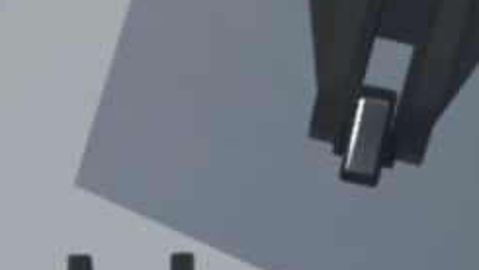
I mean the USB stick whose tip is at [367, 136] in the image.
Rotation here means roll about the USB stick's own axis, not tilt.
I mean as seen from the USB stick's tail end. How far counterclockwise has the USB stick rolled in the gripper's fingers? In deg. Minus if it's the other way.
-3
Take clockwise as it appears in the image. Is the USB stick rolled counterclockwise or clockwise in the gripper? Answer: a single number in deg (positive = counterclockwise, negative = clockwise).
+3
